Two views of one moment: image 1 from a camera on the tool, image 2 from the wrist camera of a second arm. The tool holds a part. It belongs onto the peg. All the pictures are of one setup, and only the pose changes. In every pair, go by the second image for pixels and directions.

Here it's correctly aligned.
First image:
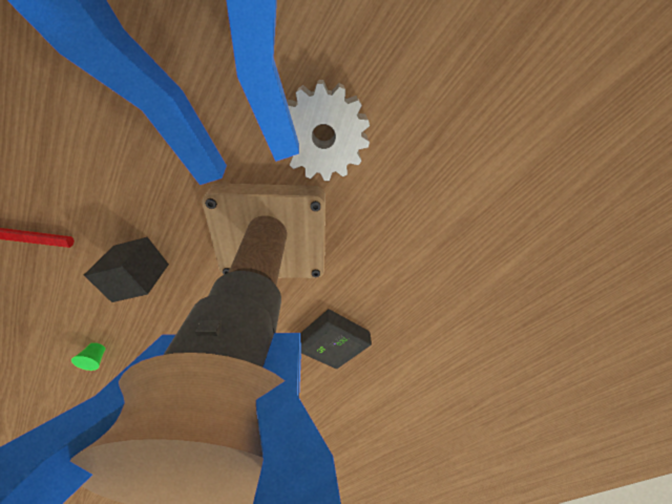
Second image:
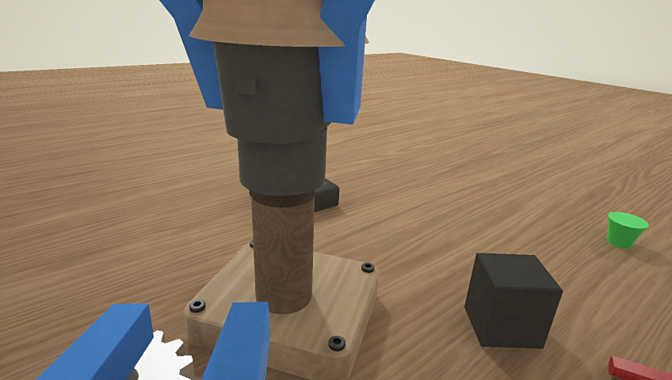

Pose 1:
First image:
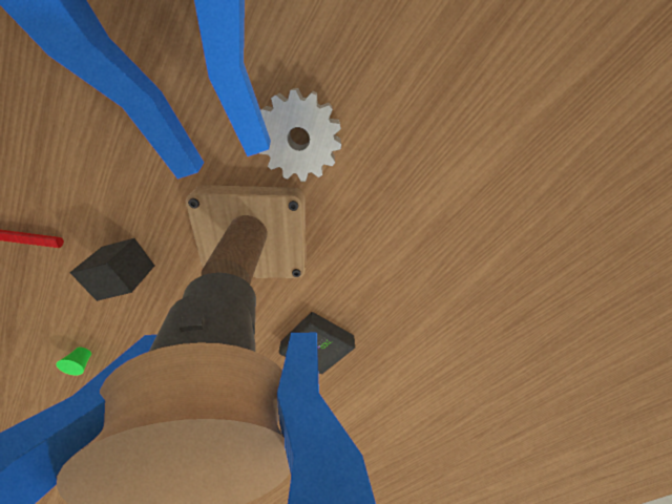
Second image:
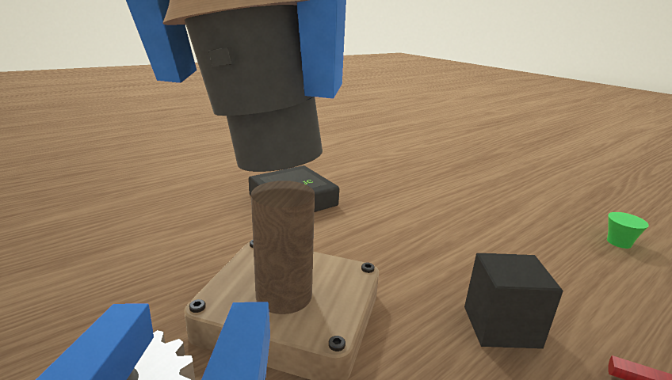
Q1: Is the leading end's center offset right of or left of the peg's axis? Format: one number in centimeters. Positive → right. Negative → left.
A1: -0.1

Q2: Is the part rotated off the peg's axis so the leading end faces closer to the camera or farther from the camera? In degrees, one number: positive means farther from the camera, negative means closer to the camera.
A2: -5
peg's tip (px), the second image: (283, 193)
